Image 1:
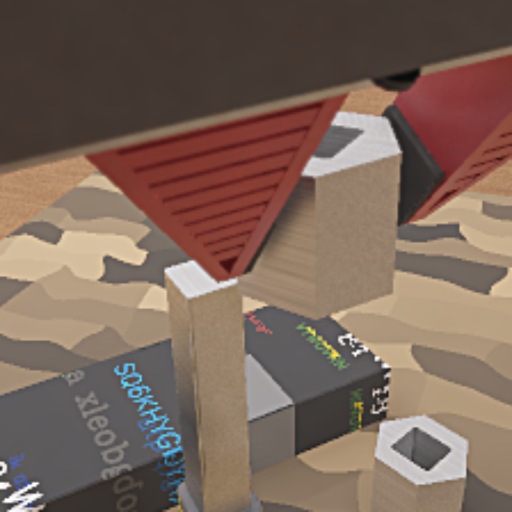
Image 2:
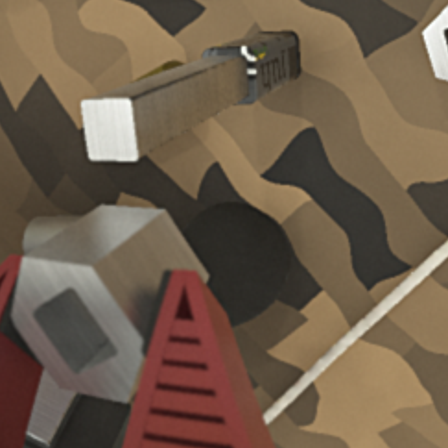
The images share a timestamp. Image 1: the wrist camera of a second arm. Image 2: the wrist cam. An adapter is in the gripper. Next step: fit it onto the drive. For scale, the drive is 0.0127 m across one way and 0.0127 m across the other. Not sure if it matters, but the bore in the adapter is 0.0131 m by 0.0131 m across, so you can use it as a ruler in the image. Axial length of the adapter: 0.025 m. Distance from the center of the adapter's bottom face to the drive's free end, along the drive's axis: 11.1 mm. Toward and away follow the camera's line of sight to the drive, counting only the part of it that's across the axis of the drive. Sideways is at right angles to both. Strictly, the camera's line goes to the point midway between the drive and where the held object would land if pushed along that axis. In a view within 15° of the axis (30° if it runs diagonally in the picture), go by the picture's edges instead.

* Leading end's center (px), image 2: (144, 268)
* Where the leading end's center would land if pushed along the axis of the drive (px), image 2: (168, 245)
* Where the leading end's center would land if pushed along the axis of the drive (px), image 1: (310, 322)
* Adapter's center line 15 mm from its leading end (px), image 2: (104, 303)
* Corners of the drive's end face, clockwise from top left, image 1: (162, 269), (215, 253), (243, 280), (187, 298)
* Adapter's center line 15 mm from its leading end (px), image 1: (311, 195)
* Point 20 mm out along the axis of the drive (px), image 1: (196, 189)
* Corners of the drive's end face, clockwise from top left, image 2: (80, 100), (130, 98), (138, 160), (89, 160)
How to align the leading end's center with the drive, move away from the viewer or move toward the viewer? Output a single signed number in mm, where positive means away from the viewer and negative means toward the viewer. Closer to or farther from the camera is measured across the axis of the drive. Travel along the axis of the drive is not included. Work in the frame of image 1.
16.8
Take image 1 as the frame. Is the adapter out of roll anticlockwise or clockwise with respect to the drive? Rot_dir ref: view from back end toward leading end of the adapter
Anticlockwise
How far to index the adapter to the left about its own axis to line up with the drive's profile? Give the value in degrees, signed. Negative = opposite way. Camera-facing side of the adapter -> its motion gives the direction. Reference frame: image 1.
29
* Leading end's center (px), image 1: (311, 271)
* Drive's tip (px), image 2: (108, 130)
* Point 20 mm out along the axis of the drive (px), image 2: (52, 157)
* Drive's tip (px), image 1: (202, 275)
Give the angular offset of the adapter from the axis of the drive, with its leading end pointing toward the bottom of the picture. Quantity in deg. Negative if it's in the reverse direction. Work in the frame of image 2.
1
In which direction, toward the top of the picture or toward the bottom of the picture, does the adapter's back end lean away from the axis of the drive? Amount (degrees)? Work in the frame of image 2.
1° up
